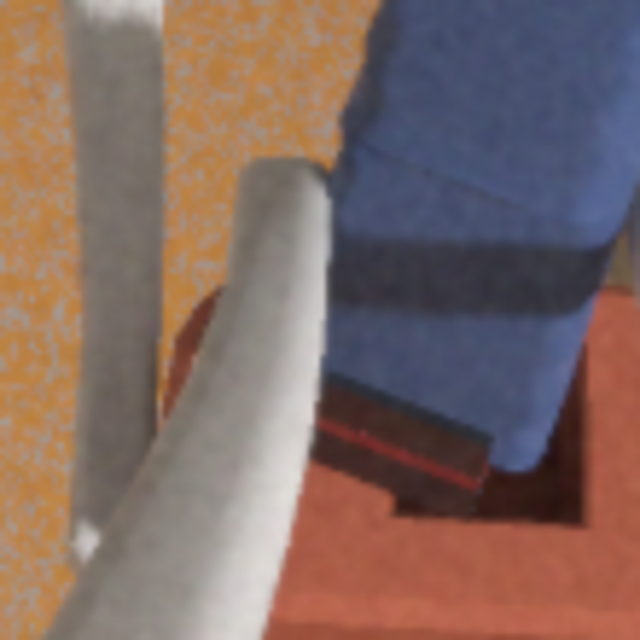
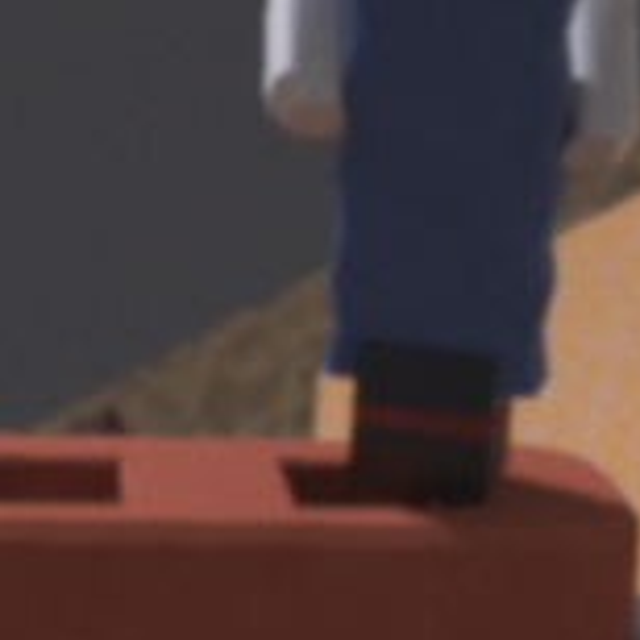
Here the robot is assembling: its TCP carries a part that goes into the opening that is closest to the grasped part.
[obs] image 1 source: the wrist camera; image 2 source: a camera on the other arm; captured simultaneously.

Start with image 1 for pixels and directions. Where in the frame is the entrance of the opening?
x=488, y=426

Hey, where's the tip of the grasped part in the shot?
x=416, y=423

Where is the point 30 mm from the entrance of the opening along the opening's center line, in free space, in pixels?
x=568, y=196

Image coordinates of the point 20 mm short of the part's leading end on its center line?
x=457, y=272

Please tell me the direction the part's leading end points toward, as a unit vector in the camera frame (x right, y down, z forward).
[-0.12, 0.59, 0.80]

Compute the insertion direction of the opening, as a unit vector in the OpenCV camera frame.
[-0.13, 0.58, 0.80]

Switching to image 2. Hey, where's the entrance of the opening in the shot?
x=368, y=483

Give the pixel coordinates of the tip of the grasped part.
x=428, y=480

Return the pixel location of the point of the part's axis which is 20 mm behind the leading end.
x=447, y=215

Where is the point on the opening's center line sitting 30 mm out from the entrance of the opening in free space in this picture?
x=389, y=79

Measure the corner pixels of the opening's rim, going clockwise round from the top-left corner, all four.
x=281, y=459, x=433, y=461, x=459, y=509, x=299, y=506

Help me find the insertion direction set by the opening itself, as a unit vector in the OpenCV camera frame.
[-0.01, 0.97, 0.24]

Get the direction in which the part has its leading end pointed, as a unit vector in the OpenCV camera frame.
[-0.03, 0.97, 0.25]

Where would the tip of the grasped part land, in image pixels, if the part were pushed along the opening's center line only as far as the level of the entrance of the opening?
x=427, y=483

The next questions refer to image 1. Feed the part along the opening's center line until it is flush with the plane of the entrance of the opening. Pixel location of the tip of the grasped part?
x=415, y=424

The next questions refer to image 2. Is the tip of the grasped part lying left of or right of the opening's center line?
Right

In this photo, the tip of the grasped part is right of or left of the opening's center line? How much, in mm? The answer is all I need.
4 mm right

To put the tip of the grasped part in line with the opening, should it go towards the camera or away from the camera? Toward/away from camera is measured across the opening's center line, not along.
Towards

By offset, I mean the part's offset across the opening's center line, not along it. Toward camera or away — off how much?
1 mm away from the camera.

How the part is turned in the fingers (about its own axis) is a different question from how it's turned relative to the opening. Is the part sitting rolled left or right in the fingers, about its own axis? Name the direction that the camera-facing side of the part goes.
Left

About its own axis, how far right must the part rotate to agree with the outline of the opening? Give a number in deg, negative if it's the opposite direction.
20.1

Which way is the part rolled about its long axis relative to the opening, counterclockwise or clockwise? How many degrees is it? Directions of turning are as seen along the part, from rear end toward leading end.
20.1 degrees clockwise
